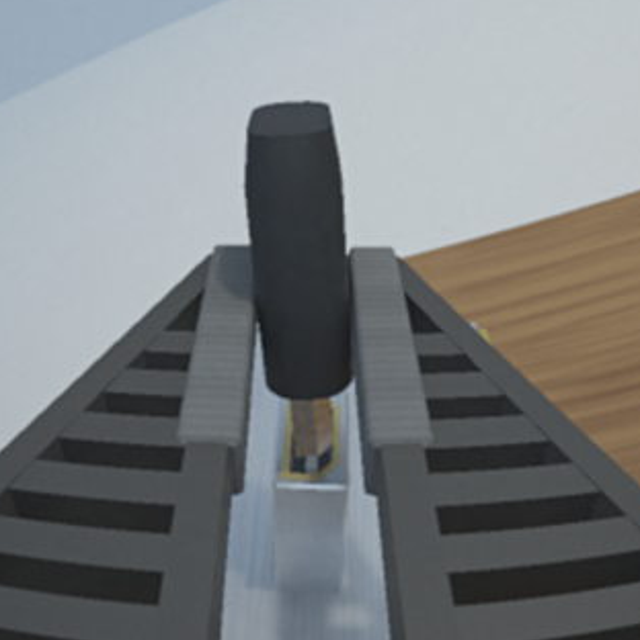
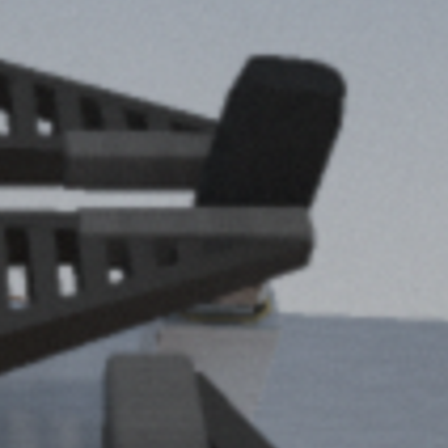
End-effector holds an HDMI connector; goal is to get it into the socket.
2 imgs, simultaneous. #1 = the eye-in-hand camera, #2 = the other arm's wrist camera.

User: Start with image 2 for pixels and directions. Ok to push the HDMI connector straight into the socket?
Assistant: Not yet. Tilt the HDMI connector's back end 2 degrees left and 6 degrees toward the camera, pivoting on its tip. Turn it 2 degrees clockwise, as seen from its back end. Then slide it straight in.

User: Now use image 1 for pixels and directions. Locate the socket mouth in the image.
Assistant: [312, 433]

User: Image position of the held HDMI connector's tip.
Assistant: [314, 421]

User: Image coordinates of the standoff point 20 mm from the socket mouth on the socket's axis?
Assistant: [315, 305]

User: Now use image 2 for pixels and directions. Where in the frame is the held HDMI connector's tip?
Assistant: [220, 294]

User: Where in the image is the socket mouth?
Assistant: [218, 304]

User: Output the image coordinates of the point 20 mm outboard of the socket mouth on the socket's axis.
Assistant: [246, 206]

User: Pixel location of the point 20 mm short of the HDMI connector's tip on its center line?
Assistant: [257, 189]

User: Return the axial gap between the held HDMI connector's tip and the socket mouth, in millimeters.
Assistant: 2.2 mm

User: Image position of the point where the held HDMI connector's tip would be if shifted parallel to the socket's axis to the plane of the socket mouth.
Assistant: [217, 304]

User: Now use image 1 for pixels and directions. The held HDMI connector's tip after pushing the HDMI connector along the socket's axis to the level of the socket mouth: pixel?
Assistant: [313, 433]
